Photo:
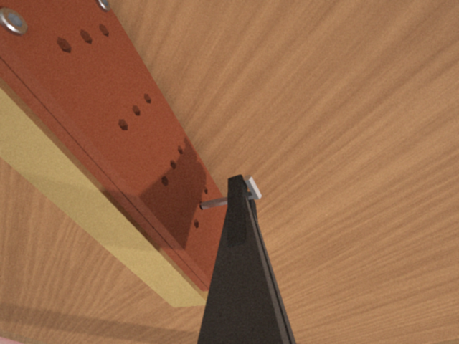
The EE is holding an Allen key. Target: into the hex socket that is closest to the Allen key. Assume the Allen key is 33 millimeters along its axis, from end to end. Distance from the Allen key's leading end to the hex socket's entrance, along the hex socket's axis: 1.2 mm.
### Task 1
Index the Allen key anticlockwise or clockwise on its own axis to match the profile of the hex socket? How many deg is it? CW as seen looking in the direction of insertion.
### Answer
Hard to tell from this view: somewhere between 47° clockwise and 11° anticlockwise. A closer look or another angle would help.
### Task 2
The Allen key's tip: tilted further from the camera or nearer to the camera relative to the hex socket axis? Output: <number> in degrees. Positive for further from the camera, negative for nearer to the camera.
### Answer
4
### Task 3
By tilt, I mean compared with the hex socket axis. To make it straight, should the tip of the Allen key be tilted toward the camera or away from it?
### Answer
The tip should be tilted 4° toward the camera.
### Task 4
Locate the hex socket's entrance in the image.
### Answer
(201, 205)
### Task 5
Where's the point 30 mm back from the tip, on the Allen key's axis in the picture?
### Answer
(254, 194)
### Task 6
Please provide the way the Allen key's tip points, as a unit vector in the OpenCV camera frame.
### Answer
[-0.88, 0.24, 0.40]
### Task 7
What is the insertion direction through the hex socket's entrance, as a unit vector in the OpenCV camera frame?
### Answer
[-0.91, 0.24, 0.34]
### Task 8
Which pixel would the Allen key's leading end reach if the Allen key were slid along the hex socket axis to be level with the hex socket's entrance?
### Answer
(200, 205)
